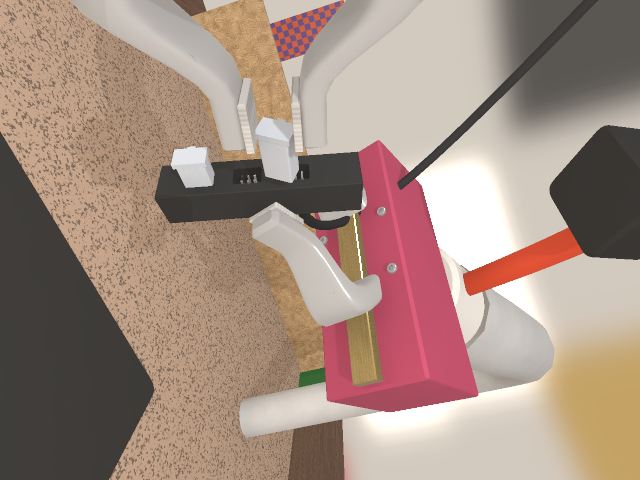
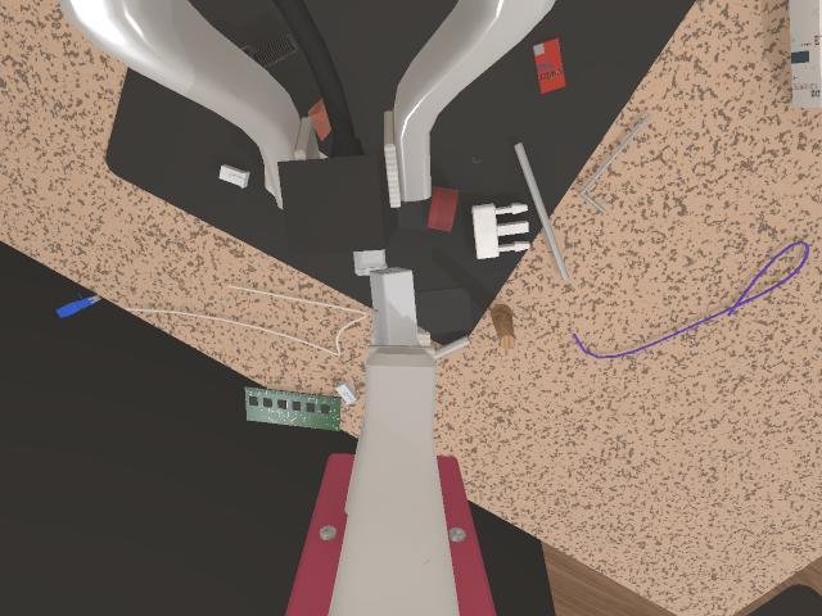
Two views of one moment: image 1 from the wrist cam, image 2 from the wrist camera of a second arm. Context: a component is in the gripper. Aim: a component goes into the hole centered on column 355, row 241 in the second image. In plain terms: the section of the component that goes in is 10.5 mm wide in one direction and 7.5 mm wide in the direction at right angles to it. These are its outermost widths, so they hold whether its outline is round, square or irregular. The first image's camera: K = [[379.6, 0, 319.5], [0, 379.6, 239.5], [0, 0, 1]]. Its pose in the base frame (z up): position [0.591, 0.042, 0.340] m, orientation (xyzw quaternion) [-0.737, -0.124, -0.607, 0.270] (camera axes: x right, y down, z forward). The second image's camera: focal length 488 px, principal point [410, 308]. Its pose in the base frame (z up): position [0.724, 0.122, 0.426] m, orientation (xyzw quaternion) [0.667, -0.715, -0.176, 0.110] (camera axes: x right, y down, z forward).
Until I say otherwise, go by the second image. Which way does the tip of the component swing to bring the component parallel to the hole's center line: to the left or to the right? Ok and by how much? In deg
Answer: 1° right
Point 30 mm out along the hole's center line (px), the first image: [285, 106]
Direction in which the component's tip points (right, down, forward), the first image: [0.02, 0.53, 0.84]
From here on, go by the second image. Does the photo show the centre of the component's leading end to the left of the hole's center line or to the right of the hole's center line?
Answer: Right
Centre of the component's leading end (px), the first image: [282, 172]
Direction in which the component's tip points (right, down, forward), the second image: [-0.09, -0.98, -0.19]
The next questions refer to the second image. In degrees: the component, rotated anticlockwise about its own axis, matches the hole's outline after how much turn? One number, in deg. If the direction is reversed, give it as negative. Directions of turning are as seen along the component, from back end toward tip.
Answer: 22
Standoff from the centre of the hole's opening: 7.5 mm
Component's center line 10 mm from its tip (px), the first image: [279, 152]
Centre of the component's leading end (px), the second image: [390, 270]
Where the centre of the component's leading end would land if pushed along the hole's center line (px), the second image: [387, 238]
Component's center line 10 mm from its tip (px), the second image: [394, 311]
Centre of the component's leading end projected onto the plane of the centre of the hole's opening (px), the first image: [284, 186]
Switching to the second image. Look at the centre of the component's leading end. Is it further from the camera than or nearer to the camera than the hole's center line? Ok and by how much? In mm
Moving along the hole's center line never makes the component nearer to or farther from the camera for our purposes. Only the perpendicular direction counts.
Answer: 3.3 mm further
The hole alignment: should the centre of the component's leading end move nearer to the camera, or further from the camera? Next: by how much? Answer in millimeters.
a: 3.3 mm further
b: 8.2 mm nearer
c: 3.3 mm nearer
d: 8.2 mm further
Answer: c
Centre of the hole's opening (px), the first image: [294, 172]
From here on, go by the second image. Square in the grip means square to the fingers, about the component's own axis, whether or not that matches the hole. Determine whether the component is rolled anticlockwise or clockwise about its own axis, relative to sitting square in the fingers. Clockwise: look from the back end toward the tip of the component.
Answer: Clockwise
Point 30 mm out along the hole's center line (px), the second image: [367, 368]
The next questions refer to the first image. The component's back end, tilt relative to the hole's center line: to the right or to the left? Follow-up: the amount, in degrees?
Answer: 1° right
